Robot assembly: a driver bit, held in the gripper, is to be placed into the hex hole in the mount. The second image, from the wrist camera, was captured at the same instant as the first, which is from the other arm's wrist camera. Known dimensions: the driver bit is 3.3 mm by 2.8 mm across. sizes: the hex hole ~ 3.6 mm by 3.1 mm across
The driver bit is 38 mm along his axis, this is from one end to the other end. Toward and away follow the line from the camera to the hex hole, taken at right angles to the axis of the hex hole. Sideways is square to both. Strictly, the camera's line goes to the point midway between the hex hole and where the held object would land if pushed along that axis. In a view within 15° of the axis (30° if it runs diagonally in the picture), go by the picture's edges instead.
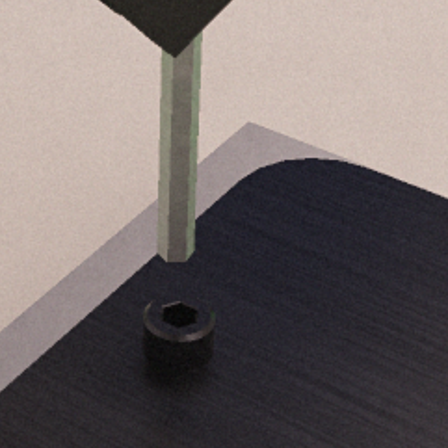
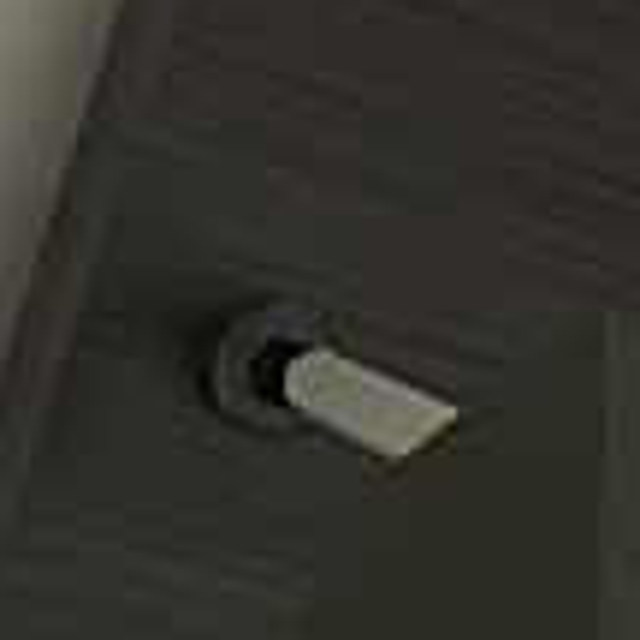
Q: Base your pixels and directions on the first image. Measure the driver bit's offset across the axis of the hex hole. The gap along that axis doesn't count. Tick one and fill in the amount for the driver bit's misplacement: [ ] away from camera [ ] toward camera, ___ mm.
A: Away from camera, 0.8 mm
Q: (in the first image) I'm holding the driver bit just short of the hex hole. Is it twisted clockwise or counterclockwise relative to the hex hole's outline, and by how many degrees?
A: Clockwise, 21 degrees.
